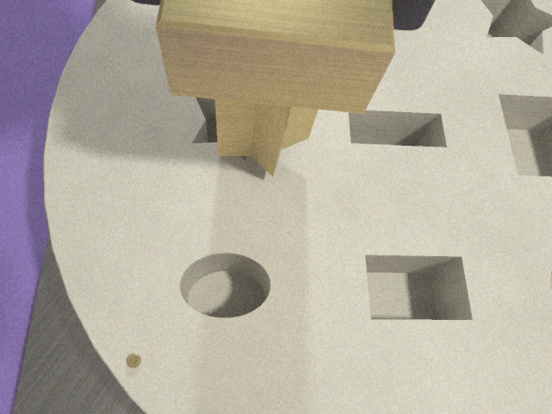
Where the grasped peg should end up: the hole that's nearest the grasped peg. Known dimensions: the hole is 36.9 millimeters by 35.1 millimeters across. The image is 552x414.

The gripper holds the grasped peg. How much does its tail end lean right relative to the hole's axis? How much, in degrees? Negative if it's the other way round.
0
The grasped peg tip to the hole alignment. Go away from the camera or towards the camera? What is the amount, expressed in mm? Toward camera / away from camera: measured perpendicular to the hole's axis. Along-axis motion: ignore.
away, 9.5 mm
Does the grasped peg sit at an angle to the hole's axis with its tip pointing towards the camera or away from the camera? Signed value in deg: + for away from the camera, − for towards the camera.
1
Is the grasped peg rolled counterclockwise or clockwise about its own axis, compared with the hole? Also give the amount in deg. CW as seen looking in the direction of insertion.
clockwise, 3°
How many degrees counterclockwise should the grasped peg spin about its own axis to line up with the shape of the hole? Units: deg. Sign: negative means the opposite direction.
3
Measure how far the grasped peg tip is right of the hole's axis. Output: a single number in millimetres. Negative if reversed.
11.8
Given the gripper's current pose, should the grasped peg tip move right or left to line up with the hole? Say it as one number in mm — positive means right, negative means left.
-11.8
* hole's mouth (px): [231, 120]
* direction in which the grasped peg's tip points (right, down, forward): [-0.10, 0.35, 0.93]
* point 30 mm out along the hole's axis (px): [231, 72]
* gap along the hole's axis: 6.5 mm
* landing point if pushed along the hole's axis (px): [259, 142]
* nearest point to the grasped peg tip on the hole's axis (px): [231, 111]
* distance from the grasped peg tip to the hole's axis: 15.1 mm
